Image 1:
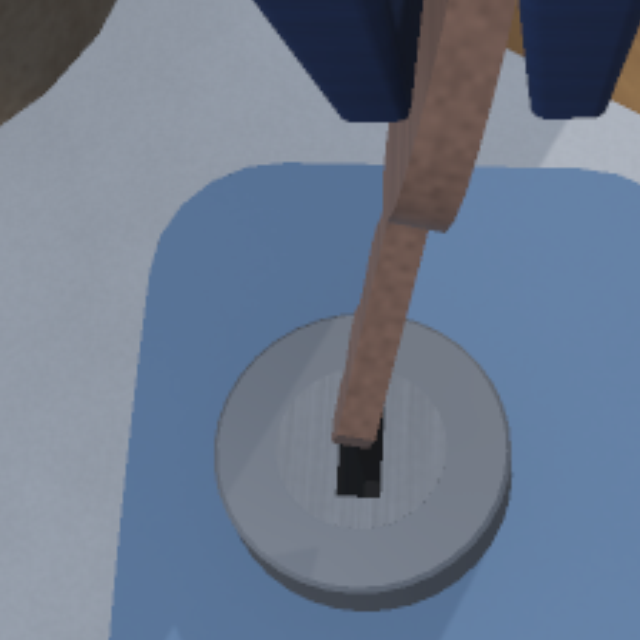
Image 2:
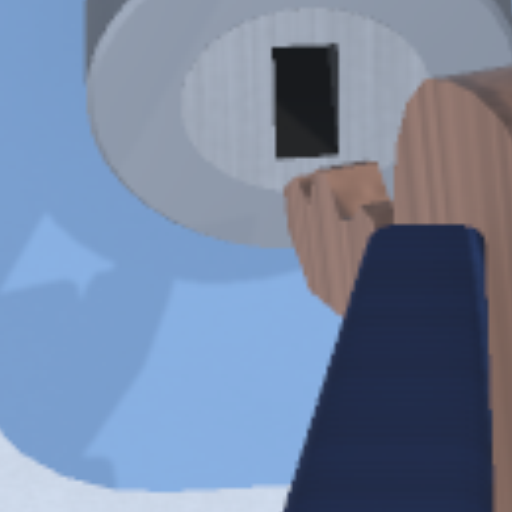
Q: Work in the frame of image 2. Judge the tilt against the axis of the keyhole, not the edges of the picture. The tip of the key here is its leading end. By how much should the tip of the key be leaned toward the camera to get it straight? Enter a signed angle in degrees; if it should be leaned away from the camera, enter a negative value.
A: 32°
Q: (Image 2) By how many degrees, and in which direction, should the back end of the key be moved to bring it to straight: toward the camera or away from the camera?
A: 32°, away from the camera
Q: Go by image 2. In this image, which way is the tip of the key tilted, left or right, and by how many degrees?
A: Left, 15 degrees
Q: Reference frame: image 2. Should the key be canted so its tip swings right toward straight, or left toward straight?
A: Right
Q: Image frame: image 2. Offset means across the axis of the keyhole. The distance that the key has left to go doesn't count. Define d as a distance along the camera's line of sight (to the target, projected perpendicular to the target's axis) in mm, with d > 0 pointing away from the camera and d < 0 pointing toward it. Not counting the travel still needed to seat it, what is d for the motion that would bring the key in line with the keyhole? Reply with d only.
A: -1
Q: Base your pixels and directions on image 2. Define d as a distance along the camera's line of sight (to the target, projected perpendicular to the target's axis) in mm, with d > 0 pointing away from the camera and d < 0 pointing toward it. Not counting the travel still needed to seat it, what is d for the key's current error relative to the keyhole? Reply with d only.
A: 1
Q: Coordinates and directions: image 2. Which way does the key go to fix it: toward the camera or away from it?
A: Toward the camera, 1 mm.
